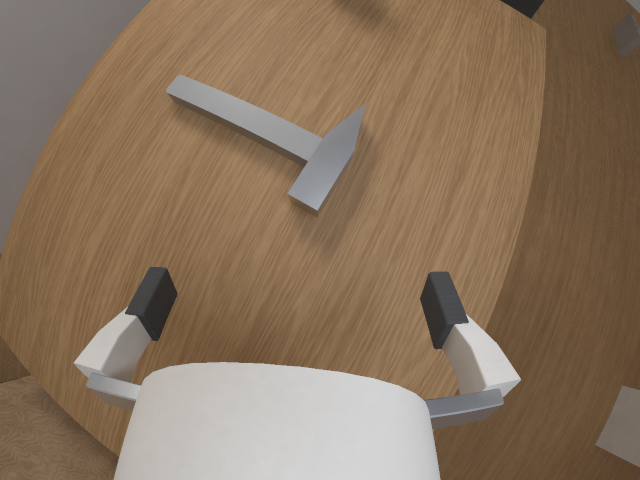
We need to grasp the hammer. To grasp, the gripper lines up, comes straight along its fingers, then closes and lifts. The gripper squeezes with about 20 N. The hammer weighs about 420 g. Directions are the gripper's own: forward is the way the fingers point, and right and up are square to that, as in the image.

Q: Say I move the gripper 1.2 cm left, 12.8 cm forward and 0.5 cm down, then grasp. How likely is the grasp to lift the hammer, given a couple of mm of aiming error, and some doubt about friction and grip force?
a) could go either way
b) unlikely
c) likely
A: c
